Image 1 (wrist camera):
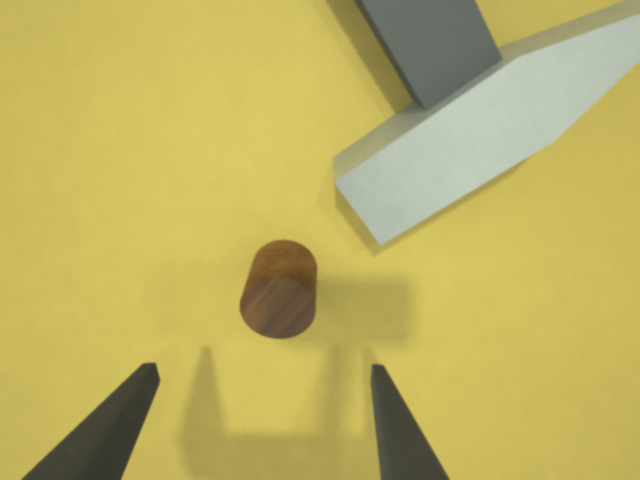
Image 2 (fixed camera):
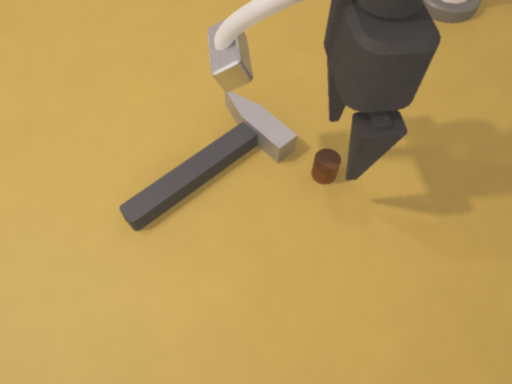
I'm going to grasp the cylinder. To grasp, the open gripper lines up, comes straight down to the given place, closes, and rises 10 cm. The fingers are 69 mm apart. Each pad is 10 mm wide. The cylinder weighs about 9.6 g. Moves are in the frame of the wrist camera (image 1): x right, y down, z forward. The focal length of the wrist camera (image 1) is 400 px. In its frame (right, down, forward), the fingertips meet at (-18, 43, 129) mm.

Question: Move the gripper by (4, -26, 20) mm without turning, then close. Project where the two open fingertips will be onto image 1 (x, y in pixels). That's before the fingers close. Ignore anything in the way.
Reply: (190, 283) and (375, 284)

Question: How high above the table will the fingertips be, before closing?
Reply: 18 mm

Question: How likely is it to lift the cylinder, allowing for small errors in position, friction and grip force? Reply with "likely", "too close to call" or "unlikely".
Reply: likely

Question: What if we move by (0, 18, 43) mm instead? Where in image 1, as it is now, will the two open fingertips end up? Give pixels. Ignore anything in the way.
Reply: (198, 379) and (358, 380)

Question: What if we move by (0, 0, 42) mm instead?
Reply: (198, 339) and (358, 340)

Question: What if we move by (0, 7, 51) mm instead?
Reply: (203, 349) and (356, 350)

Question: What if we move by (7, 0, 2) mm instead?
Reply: (181, 370) and (391, 371)

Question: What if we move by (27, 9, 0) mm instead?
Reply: (241, 398) and (454, 400)

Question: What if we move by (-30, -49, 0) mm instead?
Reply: (67, 220) and (279, 220)

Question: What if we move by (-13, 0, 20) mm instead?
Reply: (146, 354) and (330, 355)
